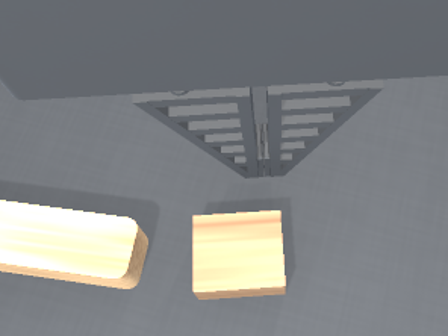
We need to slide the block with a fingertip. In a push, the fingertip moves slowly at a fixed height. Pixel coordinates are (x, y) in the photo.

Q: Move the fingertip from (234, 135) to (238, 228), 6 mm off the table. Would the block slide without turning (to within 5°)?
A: Yes.
